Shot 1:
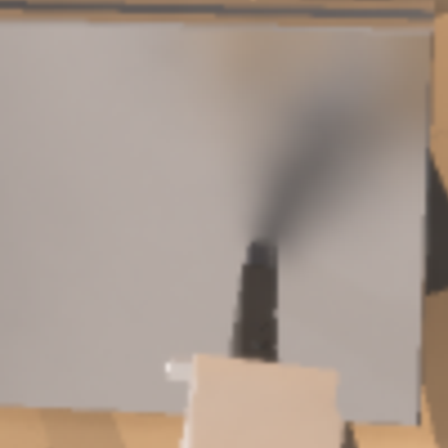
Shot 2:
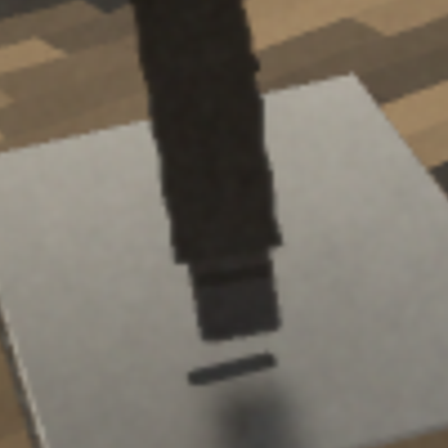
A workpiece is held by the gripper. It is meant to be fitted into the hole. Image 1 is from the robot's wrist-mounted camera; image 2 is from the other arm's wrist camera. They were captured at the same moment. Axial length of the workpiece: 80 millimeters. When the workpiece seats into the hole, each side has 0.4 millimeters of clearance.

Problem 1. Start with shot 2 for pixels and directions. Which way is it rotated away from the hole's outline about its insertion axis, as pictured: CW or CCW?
CW
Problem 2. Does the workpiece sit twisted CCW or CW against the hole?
It sits twisted 7.8° CW.
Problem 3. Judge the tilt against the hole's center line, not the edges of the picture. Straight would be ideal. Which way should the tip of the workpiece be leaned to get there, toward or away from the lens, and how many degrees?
Toward the lens, 5.8°
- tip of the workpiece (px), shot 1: (254, 273)
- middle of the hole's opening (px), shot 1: (263, 274)
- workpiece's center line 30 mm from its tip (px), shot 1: (251, 407)
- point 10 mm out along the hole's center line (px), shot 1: (253, 311)
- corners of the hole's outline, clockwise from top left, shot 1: (249, 239), (277, 240), (276, 309), (249, 307)
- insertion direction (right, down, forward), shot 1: [0.10, -0.30, 0.95]
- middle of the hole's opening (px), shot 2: (232, 369)
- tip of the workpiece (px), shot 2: (240, 330)
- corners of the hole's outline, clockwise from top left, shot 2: (184, 372), (271, 350), (279, 366), (191, 388)
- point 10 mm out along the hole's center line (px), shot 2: (216, 272)
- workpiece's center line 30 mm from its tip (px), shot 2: (194, 43)
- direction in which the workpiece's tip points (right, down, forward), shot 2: [0.10, 0.88, 0.46]
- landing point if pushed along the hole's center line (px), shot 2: (245, 362)
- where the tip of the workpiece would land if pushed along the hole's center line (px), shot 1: (257, 262)
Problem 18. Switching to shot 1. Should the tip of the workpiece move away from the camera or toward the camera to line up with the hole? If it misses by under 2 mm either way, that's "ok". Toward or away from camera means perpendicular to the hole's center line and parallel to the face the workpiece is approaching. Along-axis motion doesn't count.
ok
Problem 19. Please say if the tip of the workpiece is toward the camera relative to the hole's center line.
yes
